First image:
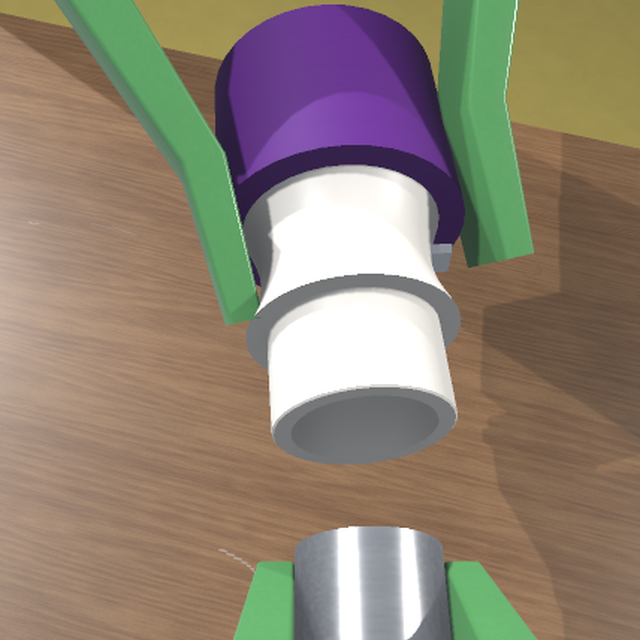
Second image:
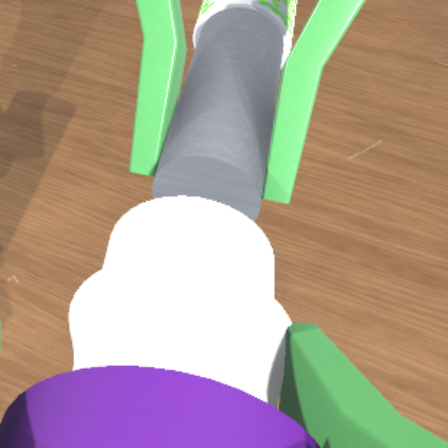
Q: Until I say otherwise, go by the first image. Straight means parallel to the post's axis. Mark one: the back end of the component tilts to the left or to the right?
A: left
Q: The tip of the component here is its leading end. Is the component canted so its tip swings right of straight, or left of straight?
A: Right
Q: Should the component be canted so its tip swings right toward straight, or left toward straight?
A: Left
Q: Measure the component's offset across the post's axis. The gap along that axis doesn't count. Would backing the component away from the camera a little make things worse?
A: No
